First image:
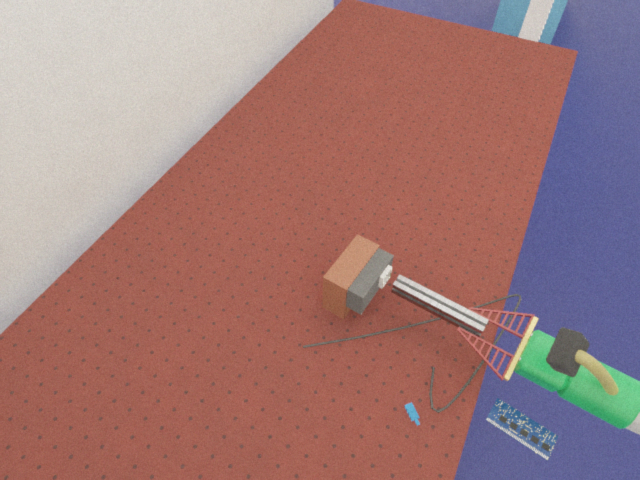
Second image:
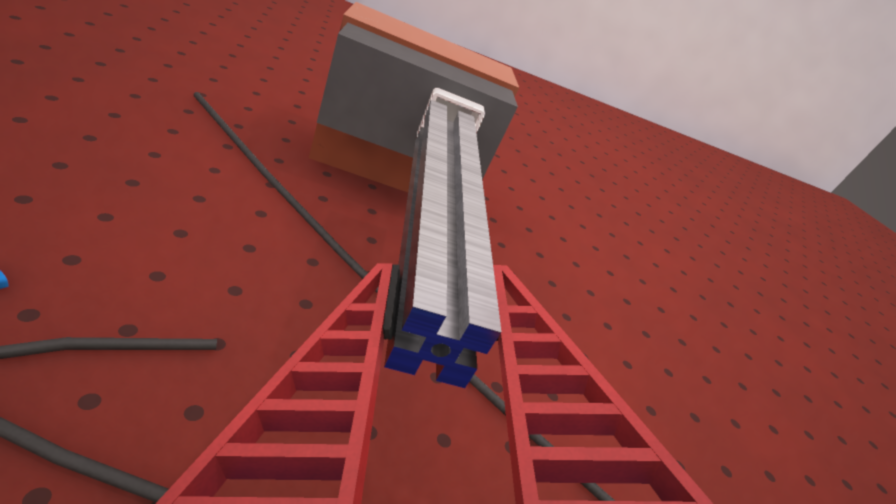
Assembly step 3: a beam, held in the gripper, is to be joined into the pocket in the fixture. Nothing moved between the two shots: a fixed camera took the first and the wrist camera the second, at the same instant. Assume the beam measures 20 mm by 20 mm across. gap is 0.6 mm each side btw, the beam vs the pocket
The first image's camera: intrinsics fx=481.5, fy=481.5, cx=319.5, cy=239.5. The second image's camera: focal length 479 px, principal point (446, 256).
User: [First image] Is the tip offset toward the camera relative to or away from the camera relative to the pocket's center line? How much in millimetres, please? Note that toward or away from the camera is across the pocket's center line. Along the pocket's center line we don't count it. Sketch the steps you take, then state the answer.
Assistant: The first image: tip at (395, 283), pocket at (387, 277)
The second image: tip at (444, 129), pocket at (450, 126)
Let g be the gap along the axis, d the offset away from the first image's camera, and s the offset downward in the first image
s ≈ 1.6 mm
In the first image it looks 13.5 mm out along the axis: 0.98 g + 0.19 d = 13.5
In the second image it looks 0.9 mm out along the axis: 0.36 g + 0.91 d + 0.19 s = 0.9
Solving: g = 14.8 mm, d = -5.2 mm
Answer: 5.2 mm toward
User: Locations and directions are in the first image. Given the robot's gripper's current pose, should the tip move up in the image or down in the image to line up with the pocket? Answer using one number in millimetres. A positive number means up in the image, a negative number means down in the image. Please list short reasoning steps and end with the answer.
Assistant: Tip at (395, 283), pocket at (387, 277)
Gap along the axis ≈ 14.7 mm
Pushed straight in, it lands at (386, 278)
Its miss has a component of 1.1 px down in the image
Scale that way ≈ 0.7 px/mm
Offset = 1.1 / 0.7 = 1.6 mm
Answer: 1.6
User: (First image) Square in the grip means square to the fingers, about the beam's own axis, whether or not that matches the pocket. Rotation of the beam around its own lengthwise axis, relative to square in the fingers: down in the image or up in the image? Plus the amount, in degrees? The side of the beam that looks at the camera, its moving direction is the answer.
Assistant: 21° up
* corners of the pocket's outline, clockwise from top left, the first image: (391, 268), (389, 277), (382, 287), (384, 278)
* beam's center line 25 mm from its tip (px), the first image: (411, 291)
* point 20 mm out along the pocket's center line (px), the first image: (399, 284)
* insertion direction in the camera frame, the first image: [-0.83, -0.43, 0.34]
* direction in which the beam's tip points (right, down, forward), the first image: [-0.83, -0.43, 0.34]
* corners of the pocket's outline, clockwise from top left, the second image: (437, 97), (479, 114), (462, 154), (421, 138)
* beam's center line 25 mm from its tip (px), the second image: (443, 152)
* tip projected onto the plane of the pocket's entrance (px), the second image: (444, 117)
